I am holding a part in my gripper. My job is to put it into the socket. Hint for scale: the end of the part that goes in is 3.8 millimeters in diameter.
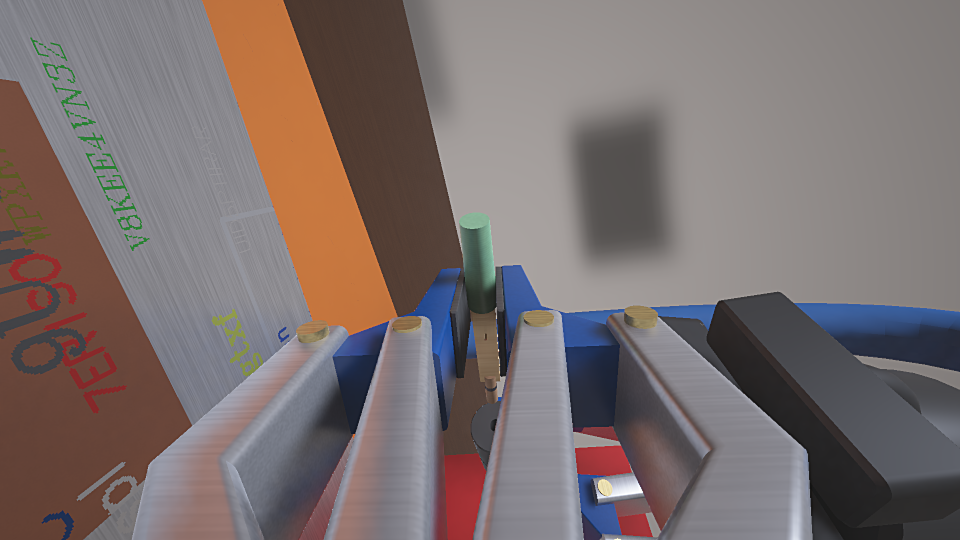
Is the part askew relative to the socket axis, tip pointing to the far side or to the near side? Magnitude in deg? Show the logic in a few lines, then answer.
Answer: Tip at (492, 398)
50 mm back along its center line: (481, 286)
If it were straight, that would be at (461, 288)
The difference has a component of 3.4 px to the near side
At about 2.8 px/mm, that's 3.4 / 2.8 = 1.2 mm
Its rear end leans asin(1.2 / 50) = 1° that way, so its tip points to the far side
So: 1° to the far side
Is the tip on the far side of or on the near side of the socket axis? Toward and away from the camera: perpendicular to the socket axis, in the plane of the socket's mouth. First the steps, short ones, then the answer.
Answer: Tip at (492, 398), socket at (496, 425)
Gap along the axis ≈ 7.3 mm
Pushed straight in, it lands at (495, 409)
Its miss has a component of 14.9 px to the far side
Scale that way ≈ 2.87 px/mm
Offset = 14.9 / 2.87 = 5.2 mm
So: far side
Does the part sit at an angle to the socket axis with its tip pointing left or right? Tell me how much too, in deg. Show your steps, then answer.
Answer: Tip at (492, 398)
50 mm back along its center line: (481, 286)
If it were straight, that would be at (461, 288)
The difference has a component of 19.3 px right
At about 4.22 px/mm, that's 19.3 / 4.22 = 4.6 mm
Its rear end leans asin(4.6 / 50) = 5° that way, so its tip points left
So: 5° left
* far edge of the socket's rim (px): (494, 419)
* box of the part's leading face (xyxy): [486, 393, 497, 404]
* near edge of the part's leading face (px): (493, 403)
